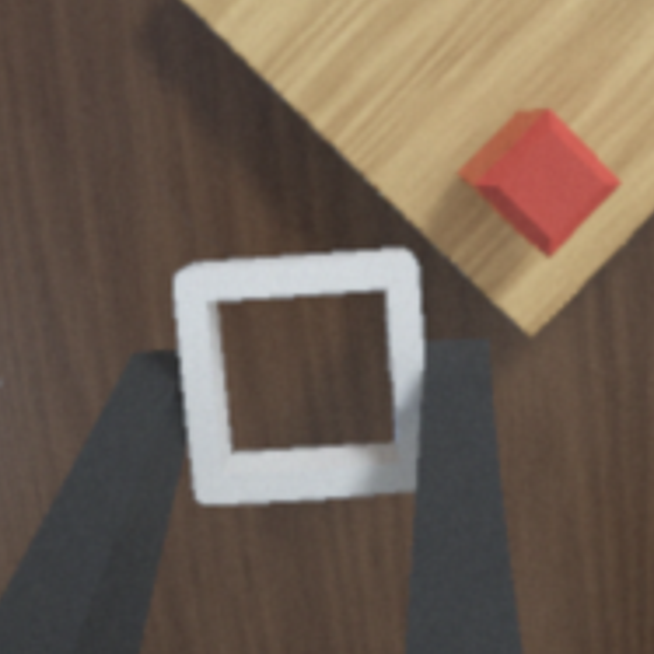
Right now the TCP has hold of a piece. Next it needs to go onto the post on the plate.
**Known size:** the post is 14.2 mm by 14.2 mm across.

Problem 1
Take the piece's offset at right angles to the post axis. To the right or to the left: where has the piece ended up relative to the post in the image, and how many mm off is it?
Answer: To the left, 30.5 mm

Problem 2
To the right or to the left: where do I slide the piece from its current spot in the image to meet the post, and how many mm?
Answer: To the right, 30.5 mm

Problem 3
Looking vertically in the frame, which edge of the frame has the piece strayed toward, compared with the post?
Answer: The bottom edge
